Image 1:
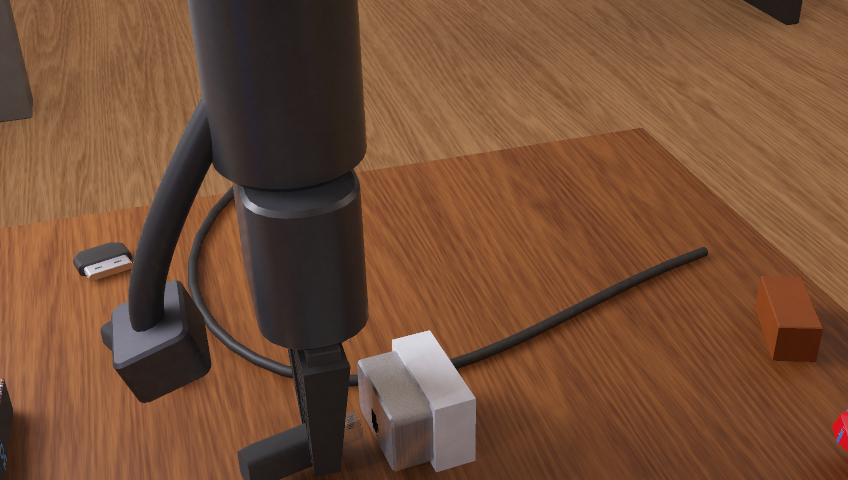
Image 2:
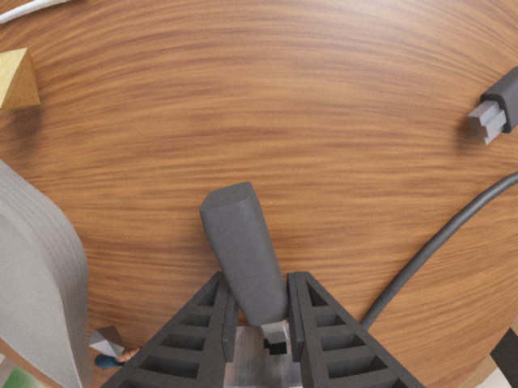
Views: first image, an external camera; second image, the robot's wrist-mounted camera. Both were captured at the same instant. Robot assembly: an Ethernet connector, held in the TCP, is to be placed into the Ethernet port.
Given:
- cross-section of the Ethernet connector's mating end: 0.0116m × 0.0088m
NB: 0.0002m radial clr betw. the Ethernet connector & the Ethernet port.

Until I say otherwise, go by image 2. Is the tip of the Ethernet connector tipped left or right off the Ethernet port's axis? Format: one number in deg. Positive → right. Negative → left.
+9

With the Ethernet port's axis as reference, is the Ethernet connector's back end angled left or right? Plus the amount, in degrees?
left, 9°
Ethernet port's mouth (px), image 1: (374, 421)
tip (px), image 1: (357, 424)
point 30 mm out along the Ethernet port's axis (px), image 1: (312, 438)
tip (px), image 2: (278, 330)
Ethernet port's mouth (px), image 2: (277, 342)
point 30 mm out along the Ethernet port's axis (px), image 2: (270, 290)
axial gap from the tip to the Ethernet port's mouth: 7.8 mm
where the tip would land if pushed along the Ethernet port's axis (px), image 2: (279, 342)
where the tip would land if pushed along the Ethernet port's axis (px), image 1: (373, 420)
